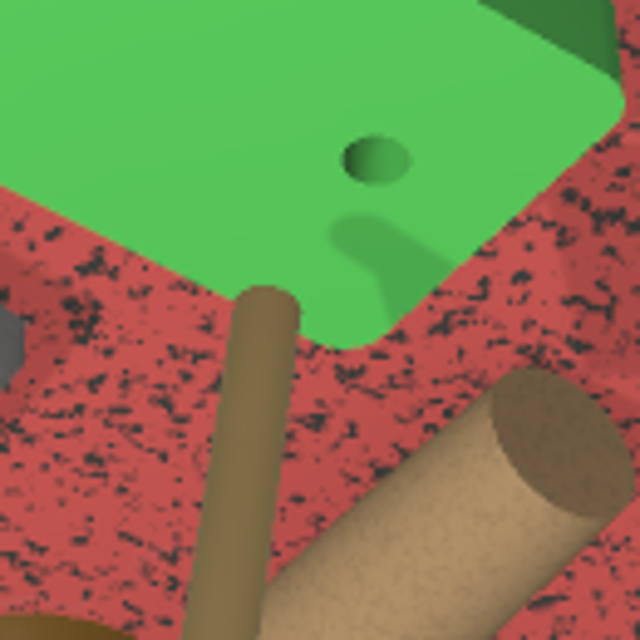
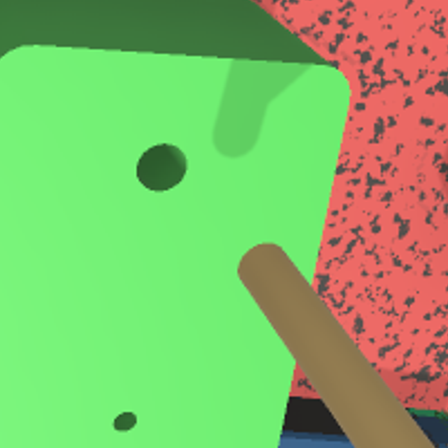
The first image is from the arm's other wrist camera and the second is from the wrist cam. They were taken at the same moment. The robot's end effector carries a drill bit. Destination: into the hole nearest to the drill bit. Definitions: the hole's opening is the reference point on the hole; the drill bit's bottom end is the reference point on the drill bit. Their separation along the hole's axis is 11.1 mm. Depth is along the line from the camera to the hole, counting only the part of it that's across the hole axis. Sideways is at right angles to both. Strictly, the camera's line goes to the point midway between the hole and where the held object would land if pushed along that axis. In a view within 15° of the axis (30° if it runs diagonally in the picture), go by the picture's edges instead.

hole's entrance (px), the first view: (376, 160)
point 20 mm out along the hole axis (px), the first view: (375, 380)
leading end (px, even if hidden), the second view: (260, 262)
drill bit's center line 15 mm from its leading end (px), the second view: (331, 360)
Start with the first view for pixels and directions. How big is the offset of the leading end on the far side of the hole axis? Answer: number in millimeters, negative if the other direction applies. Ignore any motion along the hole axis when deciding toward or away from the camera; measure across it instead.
2.9
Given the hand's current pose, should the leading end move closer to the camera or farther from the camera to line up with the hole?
closer
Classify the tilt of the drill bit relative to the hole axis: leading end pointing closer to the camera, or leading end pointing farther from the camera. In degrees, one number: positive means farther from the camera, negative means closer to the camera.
0
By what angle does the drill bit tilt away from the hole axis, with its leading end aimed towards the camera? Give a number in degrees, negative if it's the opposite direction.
0
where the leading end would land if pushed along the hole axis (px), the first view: (274, 186)
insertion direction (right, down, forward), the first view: [0.07, -0.62, 0.78]
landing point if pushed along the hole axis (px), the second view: (220, 208)
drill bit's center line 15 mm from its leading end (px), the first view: (242, 480)
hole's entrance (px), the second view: (162, 167)
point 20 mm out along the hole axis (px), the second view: (232, 269)
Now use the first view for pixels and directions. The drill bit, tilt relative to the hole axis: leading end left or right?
right
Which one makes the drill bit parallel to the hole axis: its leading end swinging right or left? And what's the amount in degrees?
4 degrees left
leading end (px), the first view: (268, 303)
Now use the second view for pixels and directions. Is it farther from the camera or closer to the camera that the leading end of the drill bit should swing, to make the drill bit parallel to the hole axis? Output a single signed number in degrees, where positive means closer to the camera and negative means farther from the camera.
-4
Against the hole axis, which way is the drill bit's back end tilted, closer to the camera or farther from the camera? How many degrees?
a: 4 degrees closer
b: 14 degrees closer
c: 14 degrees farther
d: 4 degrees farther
d
